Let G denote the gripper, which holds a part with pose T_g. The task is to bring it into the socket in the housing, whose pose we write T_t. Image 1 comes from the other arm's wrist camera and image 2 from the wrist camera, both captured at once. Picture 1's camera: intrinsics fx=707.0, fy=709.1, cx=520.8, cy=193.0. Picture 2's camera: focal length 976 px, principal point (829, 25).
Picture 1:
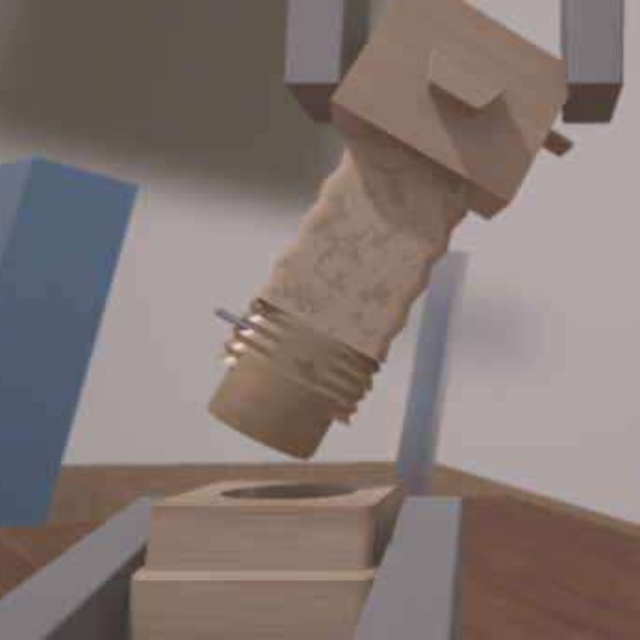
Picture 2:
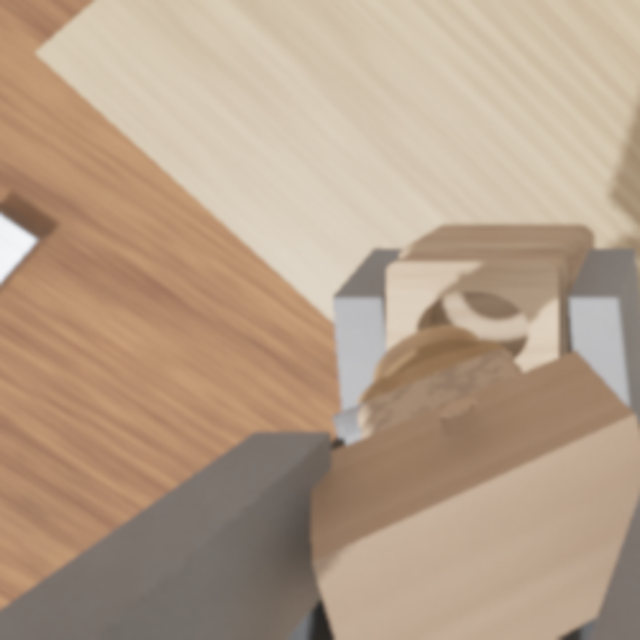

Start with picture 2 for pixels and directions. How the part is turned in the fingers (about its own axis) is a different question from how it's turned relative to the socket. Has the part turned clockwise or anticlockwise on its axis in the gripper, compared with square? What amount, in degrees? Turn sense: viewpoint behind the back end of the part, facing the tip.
anticlockwise, 15 deg
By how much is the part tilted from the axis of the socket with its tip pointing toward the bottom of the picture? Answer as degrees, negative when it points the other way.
2
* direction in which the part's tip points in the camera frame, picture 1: [-0.45, 0.85, -0.27]
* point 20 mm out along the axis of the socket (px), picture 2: (432, 371)
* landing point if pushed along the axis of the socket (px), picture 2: (446, 346)
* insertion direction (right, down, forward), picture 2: [-0.02, -0.02, 1.00]
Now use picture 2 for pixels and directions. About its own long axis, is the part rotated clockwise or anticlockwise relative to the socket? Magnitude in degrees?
anticlockwise, 15 deg
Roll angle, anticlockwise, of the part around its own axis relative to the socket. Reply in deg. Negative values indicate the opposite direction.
15
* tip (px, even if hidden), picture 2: (428, 363)
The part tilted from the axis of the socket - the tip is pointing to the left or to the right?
left
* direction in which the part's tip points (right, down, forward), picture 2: [-0.47, 0.02, 0.88]
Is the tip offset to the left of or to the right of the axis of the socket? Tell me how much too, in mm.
left, 5.0 mm
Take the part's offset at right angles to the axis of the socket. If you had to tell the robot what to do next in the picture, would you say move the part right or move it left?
I'd say move it right.
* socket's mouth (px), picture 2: (472, 332)
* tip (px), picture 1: (258, 434)
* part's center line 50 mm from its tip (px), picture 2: (469, 465)
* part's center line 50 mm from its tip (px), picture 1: (410, 175)
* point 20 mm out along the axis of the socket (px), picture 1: (299, 365)
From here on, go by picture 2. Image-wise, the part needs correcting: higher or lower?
Higher
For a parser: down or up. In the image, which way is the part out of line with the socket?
down
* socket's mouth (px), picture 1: (289, 491)
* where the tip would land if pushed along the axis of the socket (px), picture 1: (253, 494)
